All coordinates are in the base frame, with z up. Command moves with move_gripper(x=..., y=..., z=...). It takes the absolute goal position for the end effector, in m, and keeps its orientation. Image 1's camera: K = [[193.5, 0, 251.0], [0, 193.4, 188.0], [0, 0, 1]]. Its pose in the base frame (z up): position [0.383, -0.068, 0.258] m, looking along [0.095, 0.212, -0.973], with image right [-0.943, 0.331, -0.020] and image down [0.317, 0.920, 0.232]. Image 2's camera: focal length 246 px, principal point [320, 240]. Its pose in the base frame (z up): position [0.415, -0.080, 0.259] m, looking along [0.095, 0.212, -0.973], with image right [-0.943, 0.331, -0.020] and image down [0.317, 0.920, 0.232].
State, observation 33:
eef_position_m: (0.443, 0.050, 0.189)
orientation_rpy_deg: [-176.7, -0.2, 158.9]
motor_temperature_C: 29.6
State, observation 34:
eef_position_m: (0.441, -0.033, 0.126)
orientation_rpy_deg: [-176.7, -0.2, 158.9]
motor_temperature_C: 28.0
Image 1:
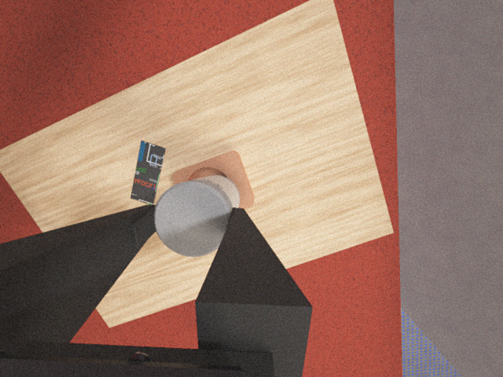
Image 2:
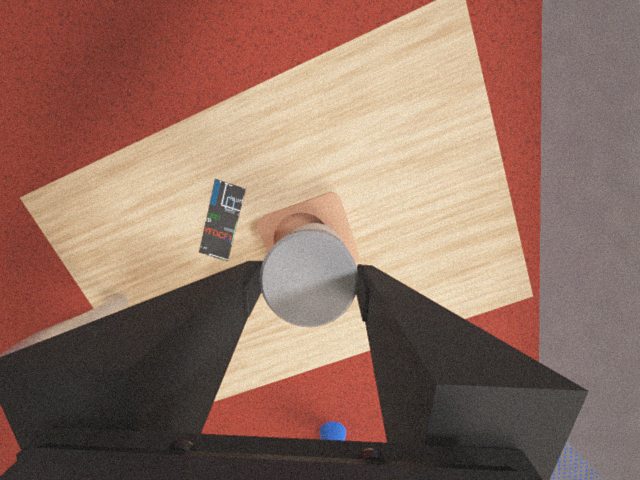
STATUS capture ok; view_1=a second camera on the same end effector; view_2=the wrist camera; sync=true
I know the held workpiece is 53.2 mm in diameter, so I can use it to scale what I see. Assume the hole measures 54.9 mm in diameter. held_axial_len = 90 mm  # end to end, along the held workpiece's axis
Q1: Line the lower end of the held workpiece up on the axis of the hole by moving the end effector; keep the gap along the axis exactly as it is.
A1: move_gripper(x=0.451, y=-0.043, z=0.126)

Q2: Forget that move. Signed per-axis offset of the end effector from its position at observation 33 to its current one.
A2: (-0.002, -0.083, -0.063)

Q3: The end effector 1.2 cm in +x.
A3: move_gripper(x=0.453, y=-0.033, z=0.126)
